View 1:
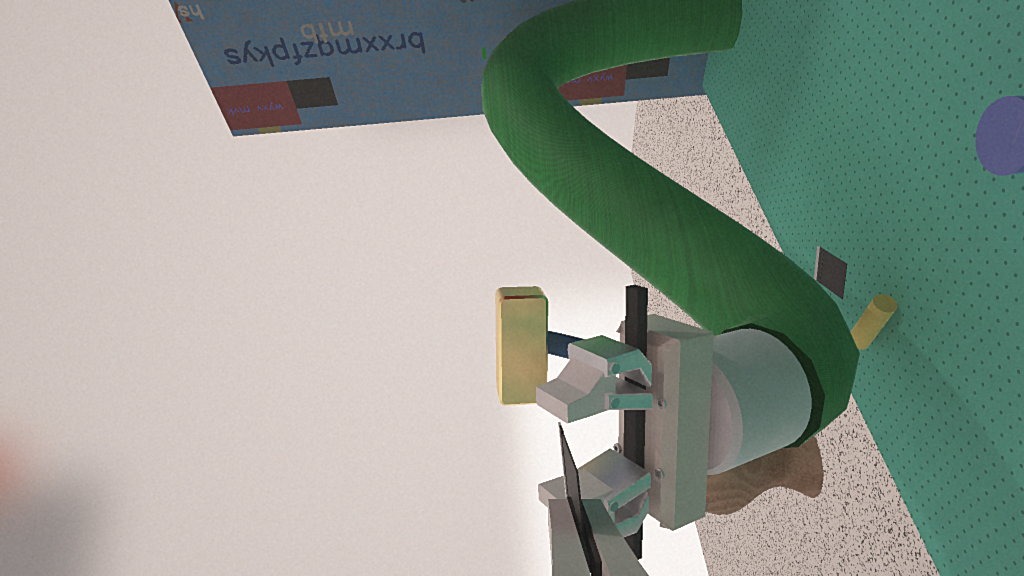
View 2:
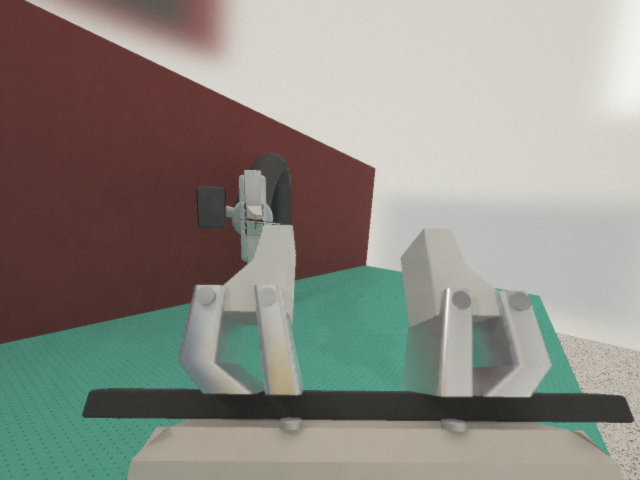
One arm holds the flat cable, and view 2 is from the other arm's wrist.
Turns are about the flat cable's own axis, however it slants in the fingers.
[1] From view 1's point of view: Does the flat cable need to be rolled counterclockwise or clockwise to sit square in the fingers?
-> clockwise
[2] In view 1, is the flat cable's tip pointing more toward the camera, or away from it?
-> away
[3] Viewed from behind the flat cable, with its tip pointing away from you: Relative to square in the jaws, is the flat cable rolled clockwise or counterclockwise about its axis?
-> counterclockwise
